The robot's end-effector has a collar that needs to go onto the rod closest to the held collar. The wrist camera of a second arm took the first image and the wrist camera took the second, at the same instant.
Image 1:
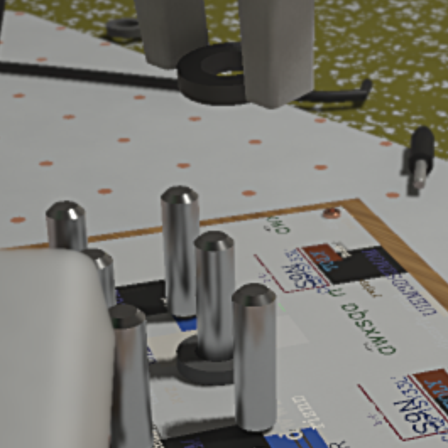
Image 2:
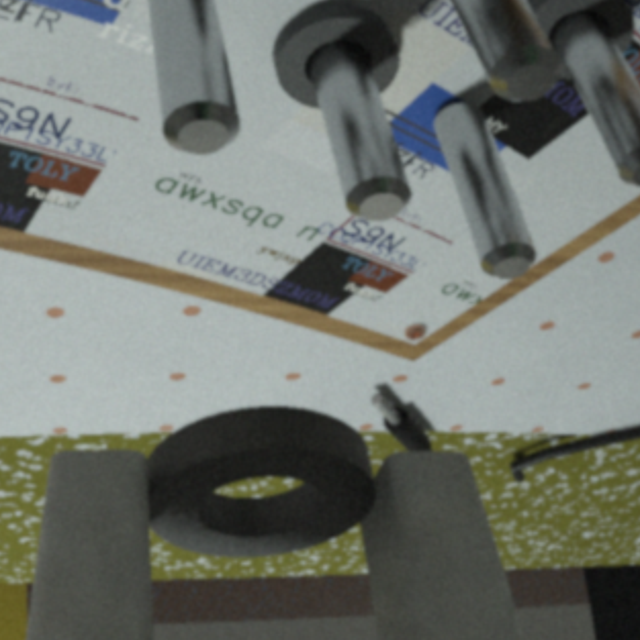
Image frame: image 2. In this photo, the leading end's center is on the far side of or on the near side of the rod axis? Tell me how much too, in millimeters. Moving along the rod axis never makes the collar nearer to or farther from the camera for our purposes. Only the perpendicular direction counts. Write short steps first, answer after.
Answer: Image 2: leading end at [256, 468], rod at [203, 137]
Image 1: leading end at [231, 83], rod at [254, 289]
Let g be the gap along the axis, d the offset away from image 2's camera, and s the offset to the right in image 2
s ≈ 1.0 mm
In image 2 it looks 28.5 mm out along the axis: 0.71 g + 0.71 d = 28.5
In image 1 it looks -3.7 mm across the axis (right is positive): 0.57 d - 0.82 s = -3.7
Solving: g = 45.2 mm, d = -5.1 mm
Answer: 5.1 mm to the near side
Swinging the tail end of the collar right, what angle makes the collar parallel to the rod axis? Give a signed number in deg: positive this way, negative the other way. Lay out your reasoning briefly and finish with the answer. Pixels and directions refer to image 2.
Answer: Leading end at [256, 468]
10 mm back along its center line: [267, 572]
If it were straight, that would be at [268, 578]
The difference has a component of 0.4 px left
At about 12.02 px/mm, that's 0.4 / 12.02 = 0.0 mm
Its tail end leans asin(0.0 / 10) = 0° that way
Answer: 0
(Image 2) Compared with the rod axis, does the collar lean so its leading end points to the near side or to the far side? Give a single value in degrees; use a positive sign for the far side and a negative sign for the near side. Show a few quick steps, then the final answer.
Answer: If it were straight, the collar would be seen about 68° from end-on
It's seen about 60° from end-on
Its tail end leans 68 - 60 = 8° to the near side, so its leading end points to the far side
Answer: 8
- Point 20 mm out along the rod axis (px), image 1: [252, 201]
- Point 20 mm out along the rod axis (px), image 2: [221, 268]
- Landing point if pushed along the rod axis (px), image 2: [206, 106]
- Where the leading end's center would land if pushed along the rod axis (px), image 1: [236, 297]
